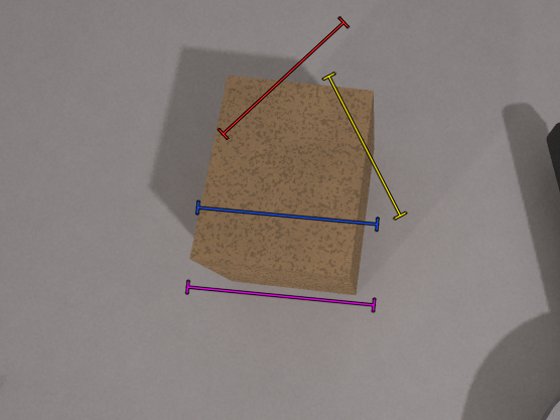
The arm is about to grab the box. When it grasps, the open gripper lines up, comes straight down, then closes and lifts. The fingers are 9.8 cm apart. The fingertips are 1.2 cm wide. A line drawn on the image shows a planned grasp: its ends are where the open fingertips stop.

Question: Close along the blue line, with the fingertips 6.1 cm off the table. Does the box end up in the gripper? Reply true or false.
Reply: true
